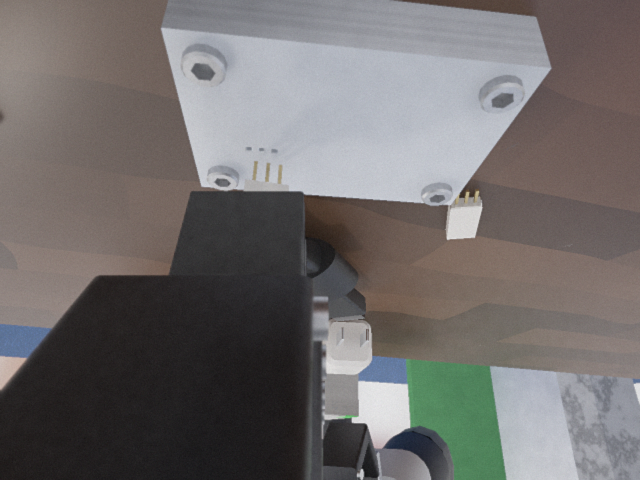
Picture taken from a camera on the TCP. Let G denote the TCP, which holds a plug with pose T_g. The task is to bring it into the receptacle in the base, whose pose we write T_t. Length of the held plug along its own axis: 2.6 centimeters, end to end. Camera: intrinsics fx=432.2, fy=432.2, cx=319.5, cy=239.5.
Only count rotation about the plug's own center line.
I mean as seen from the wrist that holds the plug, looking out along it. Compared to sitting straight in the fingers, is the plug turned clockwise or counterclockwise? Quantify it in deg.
12° clockwise
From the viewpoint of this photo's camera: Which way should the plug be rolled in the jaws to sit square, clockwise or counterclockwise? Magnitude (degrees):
12° counterclockwise
